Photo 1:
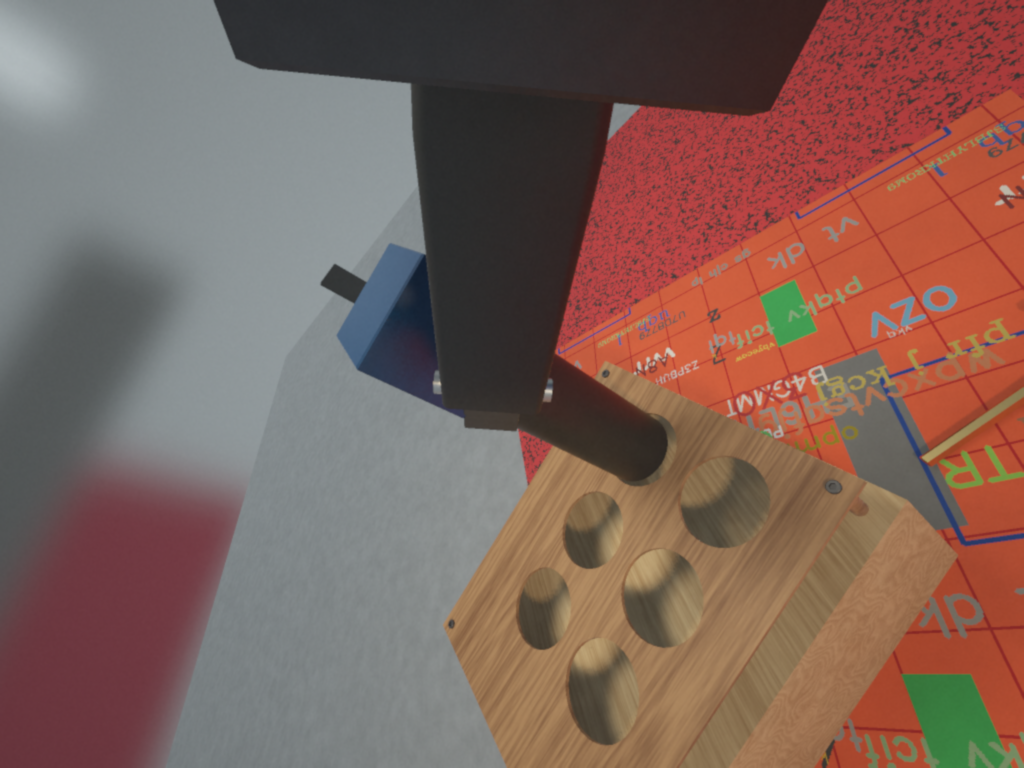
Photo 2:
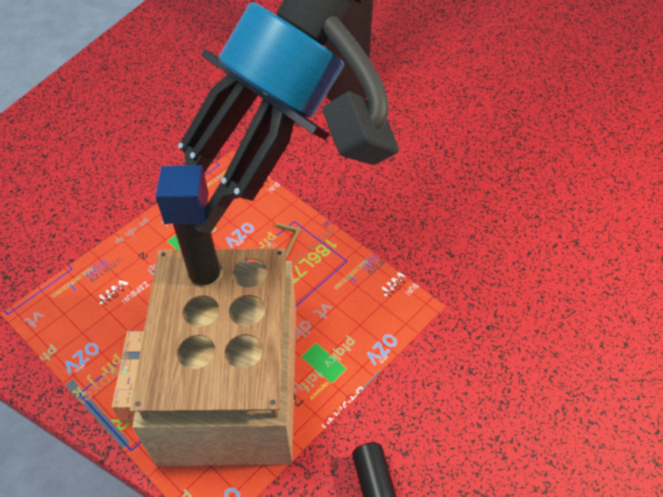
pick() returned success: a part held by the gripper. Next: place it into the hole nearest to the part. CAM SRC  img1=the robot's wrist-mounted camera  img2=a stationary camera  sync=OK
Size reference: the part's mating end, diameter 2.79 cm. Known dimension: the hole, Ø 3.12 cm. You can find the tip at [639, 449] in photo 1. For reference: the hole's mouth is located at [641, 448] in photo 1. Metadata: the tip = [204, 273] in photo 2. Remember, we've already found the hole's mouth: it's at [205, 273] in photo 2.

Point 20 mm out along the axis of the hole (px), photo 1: [611, 431]
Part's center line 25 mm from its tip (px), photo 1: [601, 428]
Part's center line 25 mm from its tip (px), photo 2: [200, 256]
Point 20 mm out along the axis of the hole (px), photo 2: [201, 259]
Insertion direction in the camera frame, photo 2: [0.01, 0.60, 0.80]
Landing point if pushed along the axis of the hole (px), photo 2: [204, 273]
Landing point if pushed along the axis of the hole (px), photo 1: [639, 449]
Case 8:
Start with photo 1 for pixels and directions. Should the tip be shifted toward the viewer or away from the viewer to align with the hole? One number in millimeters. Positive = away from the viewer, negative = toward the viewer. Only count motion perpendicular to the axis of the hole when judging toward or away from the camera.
-0.6
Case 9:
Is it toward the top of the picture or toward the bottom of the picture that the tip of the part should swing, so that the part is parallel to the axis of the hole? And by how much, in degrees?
0 degrees
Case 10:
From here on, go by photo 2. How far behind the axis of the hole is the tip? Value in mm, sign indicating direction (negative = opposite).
-0.4
